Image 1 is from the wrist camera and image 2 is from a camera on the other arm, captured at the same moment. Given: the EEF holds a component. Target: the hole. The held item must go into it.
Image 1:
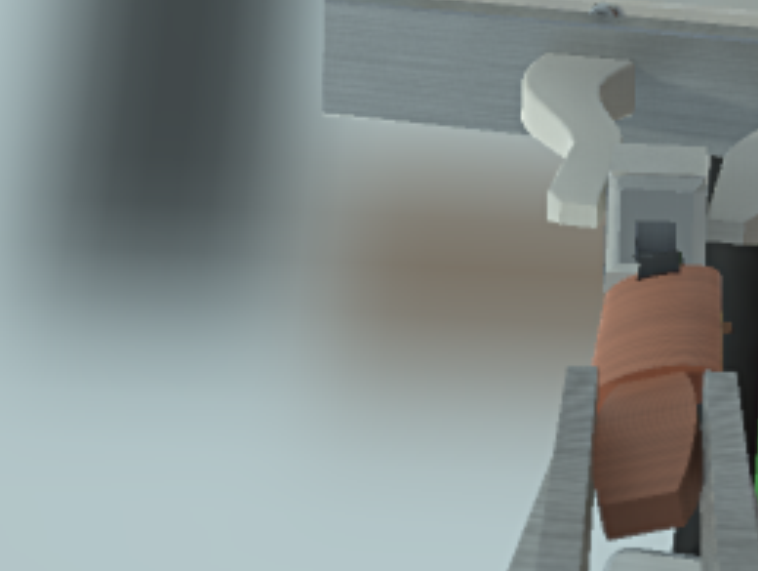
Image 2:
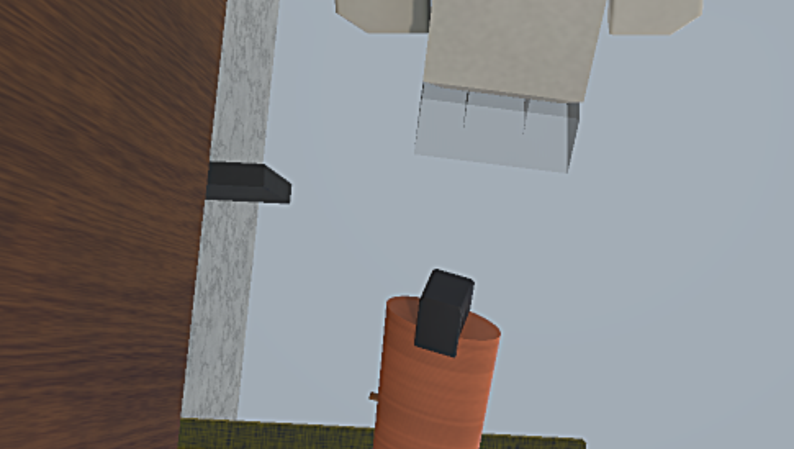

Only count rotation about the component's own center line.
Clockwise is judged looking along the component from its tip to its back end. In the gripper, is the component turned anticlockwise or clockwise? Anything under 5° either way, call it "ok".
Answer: Clockwise
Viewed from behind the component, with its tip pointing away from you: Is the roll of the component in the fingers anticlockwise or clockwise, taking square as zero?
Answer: Anticlockwise
